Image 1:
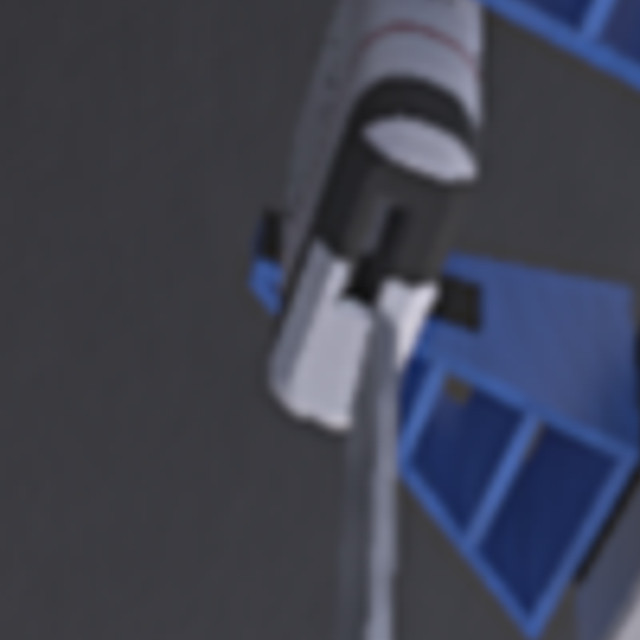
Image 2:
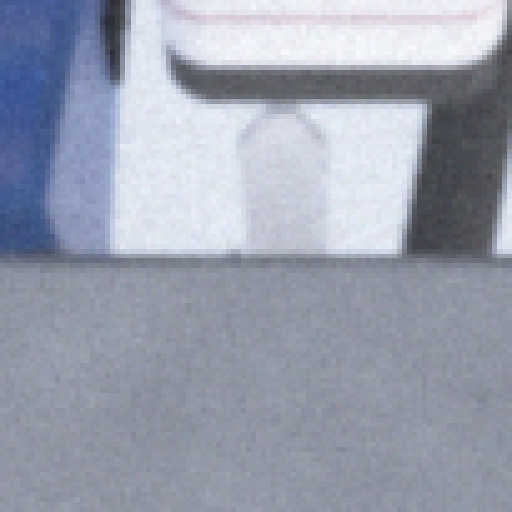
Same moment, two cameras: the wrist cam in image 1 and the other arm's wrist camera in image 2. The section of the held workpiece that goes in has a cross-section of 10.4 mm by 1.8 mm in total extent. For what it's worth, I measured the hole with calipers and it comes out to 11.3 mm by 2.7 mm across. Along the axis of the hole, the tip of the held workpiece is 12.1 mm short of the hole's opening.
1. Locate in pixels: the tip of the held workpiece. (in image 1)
(375, 321)
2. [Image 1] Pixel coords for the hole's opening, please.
(374, 260)
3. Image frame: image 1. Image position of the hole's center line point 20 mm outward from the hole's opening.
(365, 386)
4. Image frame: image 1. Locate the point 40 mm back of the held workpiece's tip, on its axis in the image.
(363, 607)
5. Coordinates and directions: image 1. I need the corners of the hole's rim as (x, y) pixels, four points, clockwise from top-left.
(381, 204), (406, 214), (367, 313), (342, 304)
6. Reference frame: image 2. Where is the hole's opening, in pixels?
(293, 53)
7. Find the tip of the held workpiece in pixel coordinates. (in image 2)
(281, 110)
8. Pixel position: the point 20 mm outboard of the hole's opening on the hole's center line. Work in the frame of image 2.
(297, 143)
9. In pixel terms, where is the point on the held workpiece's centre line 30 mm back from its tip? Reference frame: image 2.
(287, 228)
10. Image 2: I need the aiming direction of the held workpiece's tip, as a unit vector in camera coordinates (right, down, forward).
[0.00, -0.62, -0.78]
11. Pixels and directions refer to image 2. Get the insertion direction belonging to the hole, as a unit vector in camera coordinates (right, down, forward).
[0.00, -0.61, -0.79]
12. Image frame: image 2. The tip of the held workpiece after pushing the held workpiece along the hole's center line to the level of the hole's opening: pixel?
(278, 54)
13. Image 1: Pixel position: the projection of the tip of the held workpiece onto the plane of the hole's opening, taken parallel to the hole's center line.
(380, 246)
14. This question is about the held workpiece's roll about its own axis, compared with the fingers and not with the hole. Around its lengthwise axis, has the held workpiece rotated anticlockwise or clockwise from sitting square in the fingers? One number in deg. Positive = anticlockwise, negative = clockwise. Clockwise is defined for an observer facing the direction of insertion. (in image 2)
-17
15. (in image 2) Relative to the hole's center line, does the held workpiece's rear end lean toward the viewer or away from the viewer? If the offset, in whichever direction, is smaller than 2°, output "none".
none
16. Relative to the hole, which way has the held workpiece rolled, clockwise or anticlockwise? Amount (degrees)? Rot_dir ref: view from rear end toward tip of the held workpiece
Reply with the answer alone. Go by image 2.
anticlockwise, 2°
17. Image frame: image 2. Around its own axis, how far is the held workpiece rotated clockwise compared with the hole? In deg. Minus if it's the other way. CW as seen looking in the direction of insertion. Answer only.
-2
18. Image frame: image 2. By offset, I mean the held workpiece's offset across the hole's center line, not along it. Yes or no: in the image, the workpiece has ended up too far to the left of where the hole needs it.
Yes
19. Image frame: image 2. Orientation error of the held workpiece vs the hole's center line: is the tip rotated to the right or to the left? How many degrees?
0°
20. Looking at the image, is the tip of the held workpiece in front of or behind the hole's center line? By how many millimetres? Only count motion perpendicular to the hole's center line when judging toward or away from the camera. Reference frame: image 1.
in front, 1.5 mm
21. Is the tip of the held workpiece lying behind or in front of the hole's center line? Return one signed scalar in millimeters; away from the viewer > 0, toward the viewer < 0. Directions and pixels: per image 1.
-1.5
